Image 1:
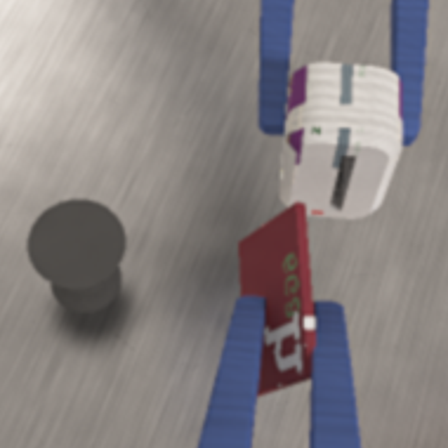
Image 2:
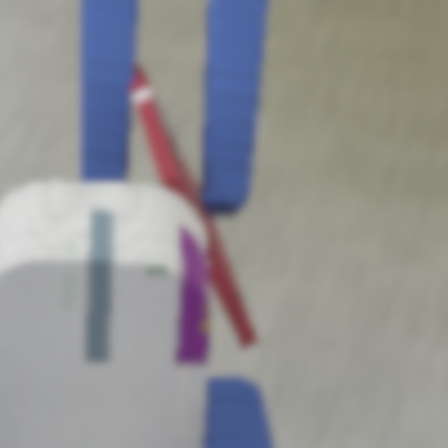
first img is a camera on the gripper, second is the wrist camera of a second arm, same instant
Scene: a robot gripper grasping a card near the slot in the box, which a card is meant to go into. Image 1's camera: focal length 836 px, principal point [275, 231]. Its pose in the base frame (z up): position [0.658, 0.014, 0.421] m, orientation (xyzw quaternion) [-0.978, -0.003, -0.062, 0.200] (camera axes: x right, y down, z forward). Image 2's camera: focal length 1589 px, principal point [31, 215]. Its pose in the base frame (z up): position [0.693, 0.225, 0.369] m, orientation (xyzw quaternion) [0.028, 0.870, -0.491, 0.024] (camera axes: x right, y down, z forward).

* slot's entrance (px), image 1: [341, 185]
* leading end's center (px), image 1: [269, 223]
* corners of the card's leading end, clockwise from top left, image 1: [238, 241], [295, 201], [305, 202], [247, 242]
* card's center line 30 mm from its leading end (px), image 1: [278, 377]
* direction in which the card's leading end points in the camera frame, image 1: [-0.06, -0.94, 0.33]
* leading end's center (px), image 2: [211, 265]
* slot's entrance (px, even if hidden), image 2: [82, 325]
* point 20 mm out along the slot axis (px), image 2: [88, 225]
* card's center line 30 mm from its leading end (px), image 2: [171, 149]
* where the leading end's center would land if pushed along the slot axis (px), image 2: [215, 319]
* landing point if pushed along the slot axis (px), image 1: [273, 176]
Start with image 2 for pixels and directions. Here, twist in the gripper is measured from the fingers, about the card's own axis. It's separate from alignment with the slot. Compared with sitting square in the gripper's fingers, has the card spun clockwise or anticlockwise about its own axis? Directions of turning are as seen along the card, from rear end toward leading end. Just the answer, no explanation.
clockwise
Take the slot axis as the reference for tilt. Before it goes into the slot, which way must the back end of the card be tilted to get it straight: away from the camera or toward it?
The back end must be tilted 3.6° toward the camera.
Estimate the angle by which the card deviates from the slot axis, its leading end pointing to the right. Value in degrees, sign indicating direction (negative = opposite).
7.4
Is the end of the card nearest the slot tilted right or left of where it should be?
right
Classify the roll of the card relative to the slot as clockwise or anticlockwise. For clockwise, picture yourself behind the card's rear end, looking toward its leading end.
clockwise
